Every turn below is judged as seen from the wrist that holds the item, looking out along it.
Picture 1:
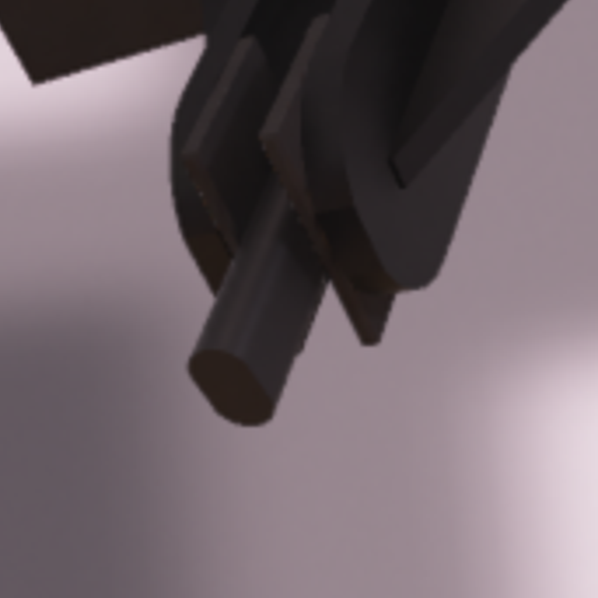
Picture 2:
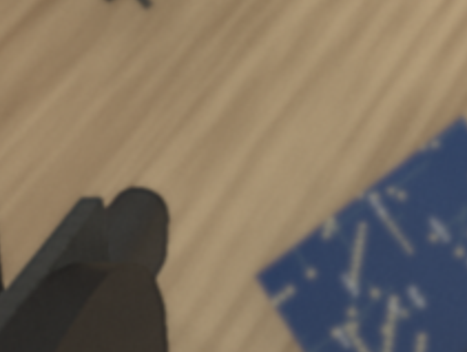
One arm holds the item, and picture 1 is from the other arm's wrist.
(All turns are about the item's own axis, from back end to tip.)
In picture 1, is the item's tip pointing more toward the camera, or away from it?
Toward
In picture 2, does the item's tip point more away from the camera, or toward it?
Away
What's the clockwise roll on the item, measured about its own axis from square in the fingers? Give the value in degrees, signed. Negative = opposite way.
+6.4
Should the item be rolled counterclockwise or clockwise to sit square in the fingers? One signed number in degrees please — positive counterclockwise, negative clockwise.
+6.4
